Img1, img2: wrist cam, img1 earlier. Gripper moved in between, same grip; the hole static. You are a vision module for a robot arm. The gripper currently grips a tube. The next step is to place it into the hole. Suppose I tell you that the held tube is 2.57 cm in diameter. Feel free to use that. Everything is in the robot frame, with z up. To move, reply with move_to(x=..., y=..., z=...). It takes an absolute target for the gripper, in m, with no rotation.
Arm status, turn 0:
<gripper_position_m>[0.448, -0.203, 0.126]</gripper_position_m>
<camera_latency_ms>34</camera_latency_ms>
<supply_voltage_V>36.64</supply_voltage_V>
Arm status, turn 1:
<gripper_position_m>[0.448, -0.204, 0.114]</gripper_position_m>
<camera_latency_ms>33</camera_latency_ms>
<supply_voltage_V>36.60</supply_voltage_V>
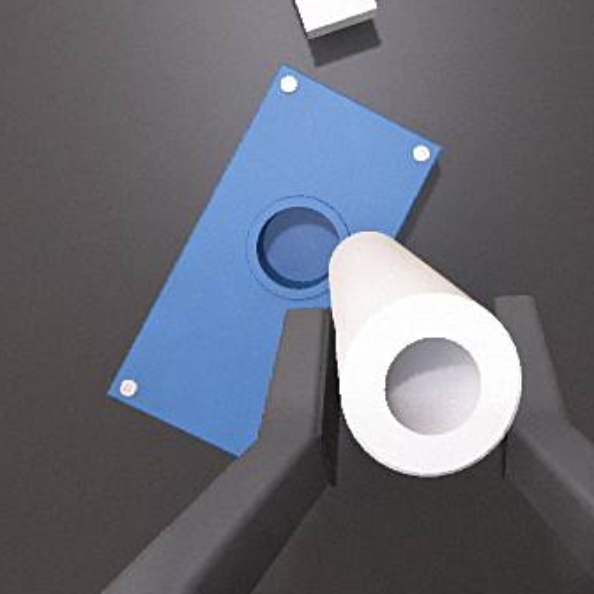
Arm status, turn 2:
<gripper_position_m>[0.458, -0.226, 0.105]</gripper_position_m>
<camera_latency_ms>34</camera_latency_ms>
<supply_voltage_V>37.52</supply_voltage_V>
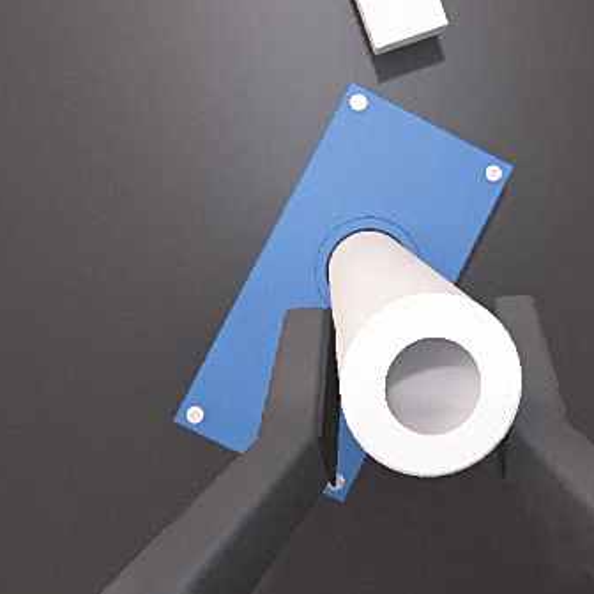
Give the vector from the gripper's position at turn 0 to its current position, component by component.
[0.010, -0.023, -0.021]
